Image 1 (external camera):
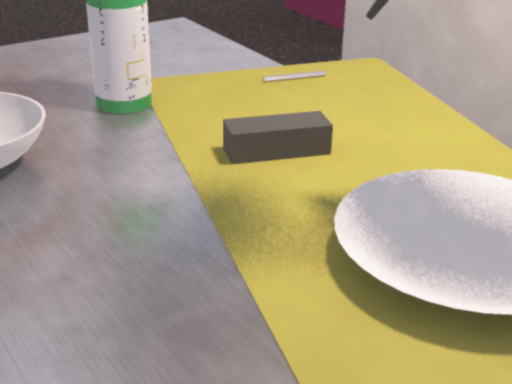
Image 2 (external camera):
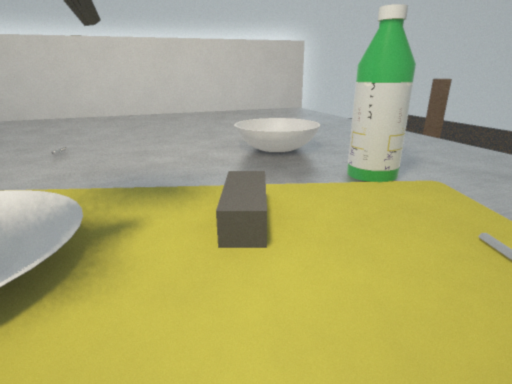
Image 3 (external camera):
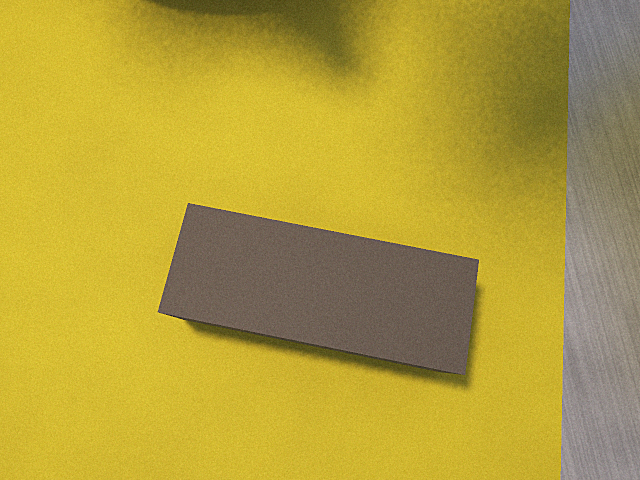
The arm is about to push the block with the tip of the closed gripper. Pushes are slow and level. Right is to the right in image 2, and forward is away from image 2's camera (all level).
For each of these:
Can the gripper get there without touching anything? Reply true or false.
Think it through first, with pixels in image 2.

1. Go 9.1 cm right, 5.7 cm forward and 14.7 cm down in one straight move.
Path of the gripper's tip: (92, 23) to (246, 203)
Height above the table: 15.9 cm to 1.1 cm
After 15.5 cm, a finger hits the block at (228, 187).
Answer: false
